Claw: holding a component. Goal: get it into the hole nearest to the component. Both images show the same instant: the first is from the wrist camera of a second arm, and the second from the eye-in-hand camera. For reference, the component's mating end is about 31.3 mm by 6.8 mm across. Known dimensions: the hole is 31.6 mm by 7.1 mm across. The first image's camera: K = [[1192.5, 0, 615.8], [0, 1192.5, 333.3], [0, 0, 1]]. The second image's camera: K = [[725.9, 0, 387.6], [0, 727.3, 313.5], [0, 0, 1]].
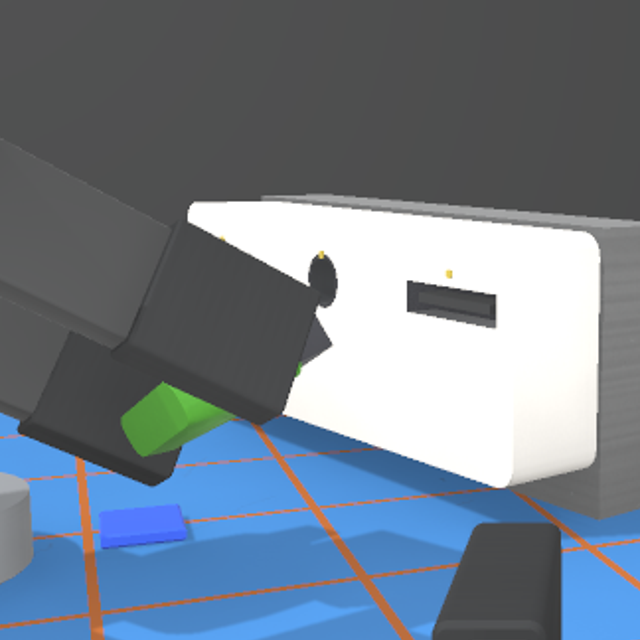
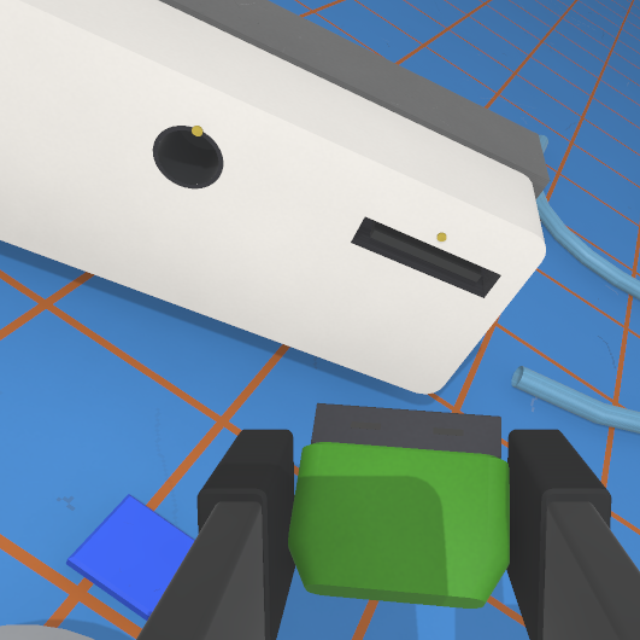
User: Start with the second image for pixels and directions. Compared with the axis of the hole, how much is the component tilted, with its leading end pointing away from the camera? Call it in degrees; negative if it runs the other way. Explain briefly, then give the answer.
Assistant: If it were straight, the component would be seen about 49° from end-on
It's seen about 66° from end-on
Its rear end leans 66 - 49 = 17° away from the camera, so its leading end points toward the camera
So: -17

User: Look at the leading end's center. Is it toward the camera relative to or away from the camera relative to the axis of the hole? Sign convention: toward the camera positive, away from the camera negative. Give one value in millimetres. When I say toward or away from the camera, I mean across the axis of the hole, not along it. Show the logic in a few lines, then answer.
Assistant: The second image: leading end at [408, 417], hole at [427, 259]
The first image: leading end at [289, 354], hole at [449, 303]
Let g be the gap along the axis, d the offset away from the second image's camera, and s the offset to the right in the second image
s ≈ -3.1 mm
In the second image it looks 27.2 mm out along the axis: 0.59 g + 0.8 d + 0.01 s = 27.2
In the first image it looks 31.1 mm out along the axis: 0.8 g - 0.18 d - 0.57 s = 31.1
Solving: g = 38.0 mm, d = 6.0 mm
So: -6.0

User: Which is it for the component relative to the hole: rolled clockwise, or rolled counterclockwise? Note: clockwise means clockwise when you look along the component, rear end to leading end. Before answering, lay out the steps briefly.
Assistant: Across its leading end, its midline runs from [318, 410] to [499, 424]
Matched to the hole, that would run from [324, 394] to [486, 438]
So it's rolled about 26° counterclockwise
So: counterclockwise

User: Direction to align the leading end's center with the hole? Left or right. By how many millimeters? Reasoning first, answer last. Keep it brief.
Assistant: Leading end at [408, 417], hole at [427, 259]
Gap along the axis ≈ 37.8 mm
Pushed straight in, it lands at [411, 281]
Its miss has a component of 15.0 px left
Scale that way ≈ 4.77 px/mm
Offset = 15.0 / 4.77 = 3.1 mm
So: right, 3.1 mm

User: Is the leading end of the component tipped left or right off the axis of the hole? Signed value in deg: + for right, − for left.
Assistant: 3

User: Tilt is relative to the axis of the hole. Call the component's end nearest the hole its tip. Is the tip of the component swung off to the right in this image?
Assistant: Yes.

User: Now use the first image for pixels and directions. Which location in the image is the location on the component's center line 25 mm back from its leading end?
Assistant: [175, 410]

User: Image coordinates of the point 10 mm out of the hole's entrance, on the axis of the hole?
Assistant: [410, 307]

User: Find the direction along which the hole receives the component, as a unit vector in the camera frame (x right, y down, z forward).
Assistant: [0.71, -0.10, 0.70]

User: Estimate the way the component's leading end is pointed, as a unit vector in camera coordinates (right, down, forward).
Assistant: [0.63, -0.39, 0.68]

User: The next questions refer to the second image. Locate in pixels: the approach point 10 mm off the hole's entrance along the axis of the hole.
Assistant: [427, 289]

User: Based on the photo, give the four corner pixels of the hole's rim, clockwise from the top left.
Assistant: [364, 216], [501, 275], [484, 298], [350, 242]

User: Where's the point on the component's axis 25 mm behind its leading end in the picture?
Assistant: [396, 566]

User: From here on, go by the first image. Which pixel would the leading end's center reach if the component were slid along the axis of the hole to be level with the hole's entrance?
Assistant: [449, 335]
